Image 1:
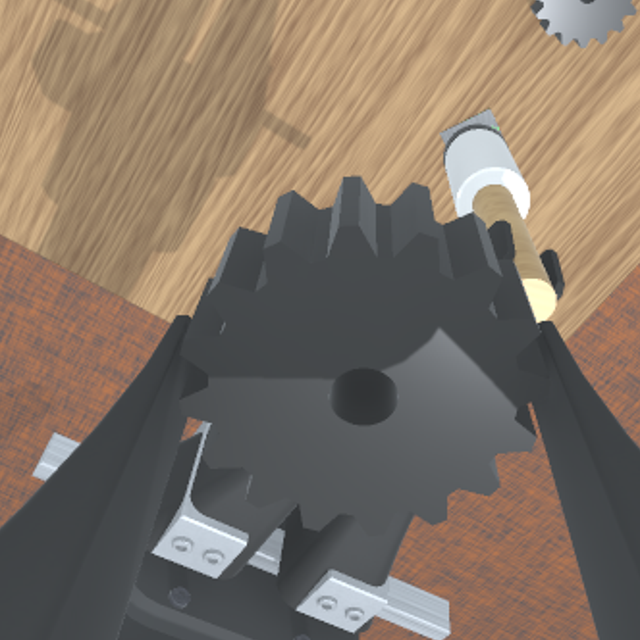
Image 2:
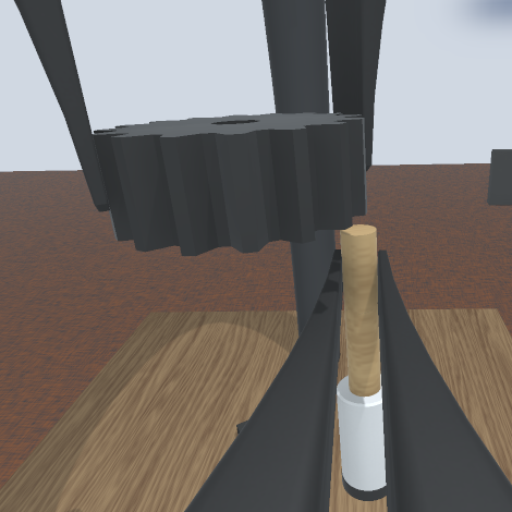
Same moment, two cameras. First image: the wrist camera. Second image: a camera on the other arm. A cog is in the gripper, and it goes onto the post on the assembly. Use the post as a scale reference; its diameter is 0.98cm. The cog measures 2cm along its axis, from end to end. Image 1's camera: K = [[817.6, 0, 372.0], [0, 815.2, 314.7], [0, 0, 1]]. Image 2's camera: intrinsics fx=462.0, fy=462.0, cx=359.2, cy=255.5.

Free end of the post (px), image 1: x=529, y=302
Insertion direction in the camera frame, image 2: [0.04, 0.94, 0.35]
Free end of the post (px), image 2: x=358, y=229
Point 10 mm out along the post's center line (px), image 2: x=356, y=193
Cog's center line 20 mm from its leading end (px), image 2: x=235, y=122
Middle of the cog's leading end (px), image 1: x=364, y=330
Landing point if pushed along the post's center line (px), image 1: x=365, y=303
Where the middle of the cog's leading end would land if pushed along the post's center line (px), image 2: x=252, y=254
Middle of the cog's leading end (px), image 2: x=247, y=213
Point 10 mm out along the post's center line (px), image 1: x=539, y=329
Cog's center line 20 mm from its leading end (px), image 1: x=363, y=396
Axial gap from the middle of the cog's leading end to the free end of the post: 10.0 mm
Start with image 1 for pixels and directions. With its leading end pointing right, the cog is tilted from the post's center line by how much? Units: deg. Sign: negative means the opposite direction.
0
